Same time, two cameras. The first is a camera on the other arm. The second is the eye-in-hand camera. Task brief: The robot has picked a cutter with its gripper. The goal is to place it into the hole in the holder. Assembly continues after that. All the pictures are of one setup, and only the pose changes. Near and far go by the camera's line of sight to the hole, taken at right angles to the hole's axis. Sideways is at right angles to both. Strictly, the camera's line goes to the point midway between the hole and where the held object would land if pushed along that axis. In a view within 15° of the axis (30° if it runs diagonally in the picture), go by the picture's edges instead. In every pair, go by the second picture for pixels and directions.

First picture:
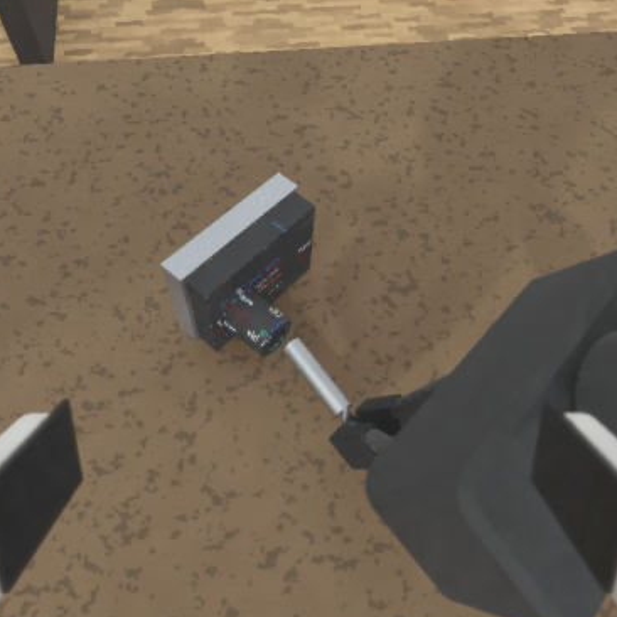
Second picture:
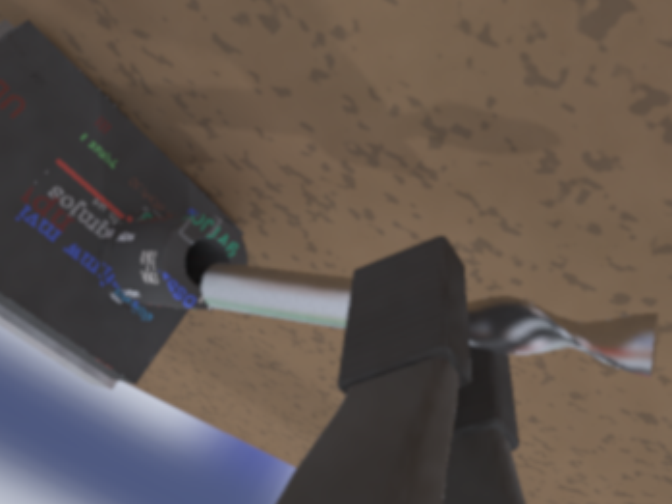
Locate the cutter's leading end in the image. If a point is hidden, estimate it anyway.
[216, 284]
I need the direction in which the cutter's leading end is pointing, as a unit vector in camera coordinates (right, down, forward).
[-0.88, -0.07, 0.46]

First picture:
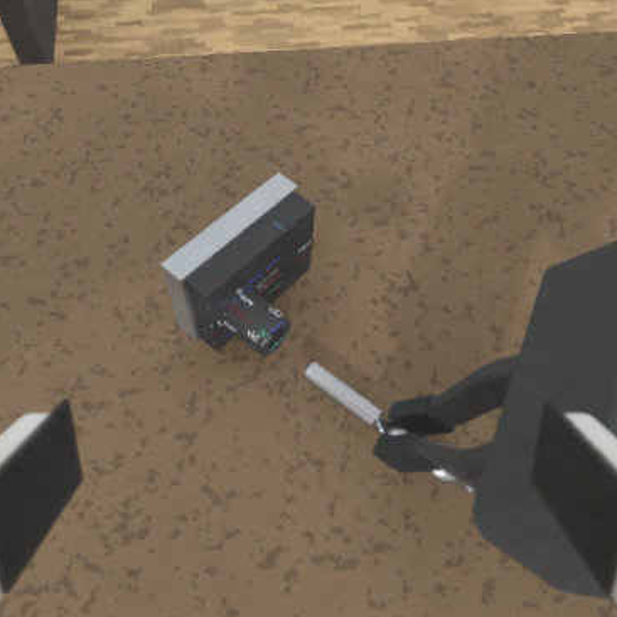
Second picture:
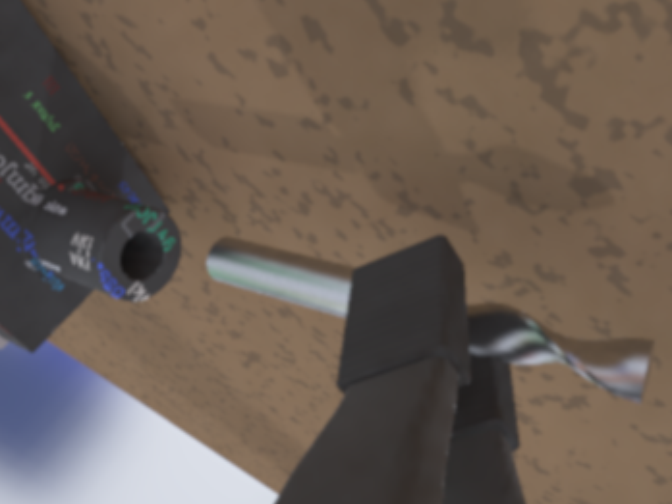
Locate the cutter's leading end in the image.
[221, 257]
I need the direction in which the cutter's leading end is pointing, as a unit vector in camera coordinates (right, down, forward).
[-0.86, -0.18, 0.48]

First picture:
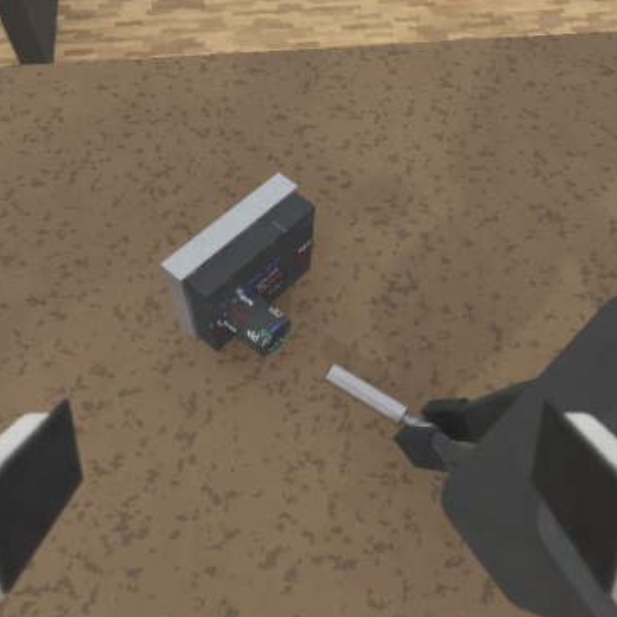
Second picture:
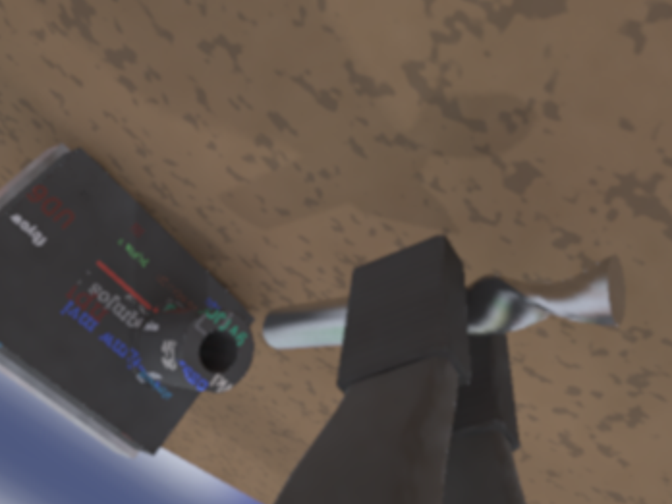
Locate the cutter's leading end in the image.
[279, 327]
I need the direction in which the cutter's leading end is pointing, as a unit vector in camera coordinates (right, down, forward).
[-0.67, 0.15, 0.73]

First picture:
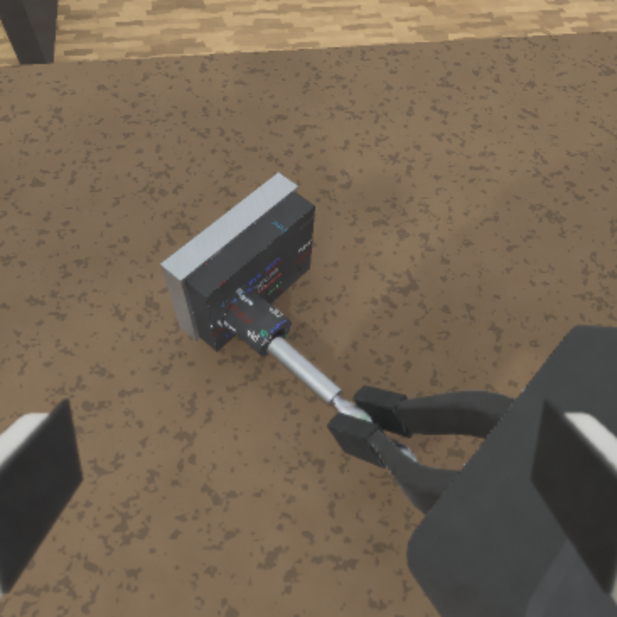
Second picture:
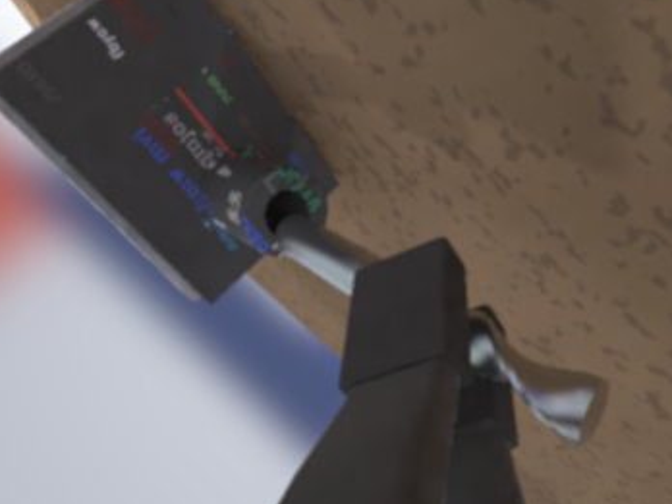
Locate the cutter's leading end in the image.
[293, 233]
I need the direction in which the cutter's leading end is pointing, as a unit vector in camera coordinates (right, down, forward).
[-0.61, -0.28, 0.74]
